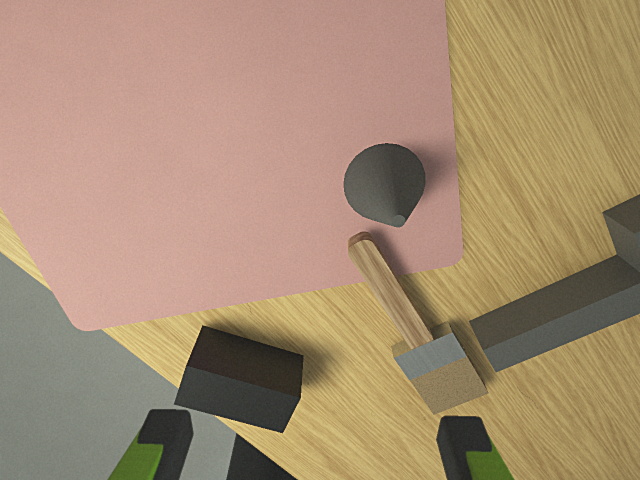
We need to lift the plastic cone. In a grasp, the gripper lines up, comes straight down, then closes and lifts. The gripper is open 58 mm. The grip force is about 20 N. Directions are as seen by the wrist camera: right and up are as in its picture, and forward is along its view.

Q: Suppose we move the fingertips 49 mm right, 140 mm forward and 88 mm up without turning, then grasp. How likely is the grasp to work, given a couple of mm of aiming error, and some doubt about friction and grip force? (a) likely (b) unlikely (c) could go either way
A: b

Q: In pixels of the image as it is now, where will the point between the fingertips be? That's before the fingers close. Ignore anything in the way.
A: (403, 161)

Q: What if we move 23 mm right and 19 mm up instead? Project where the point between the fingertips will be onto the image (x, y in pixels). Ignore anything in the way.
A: (414, 343)

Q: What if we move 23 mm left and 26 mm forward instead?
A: (237, 386)
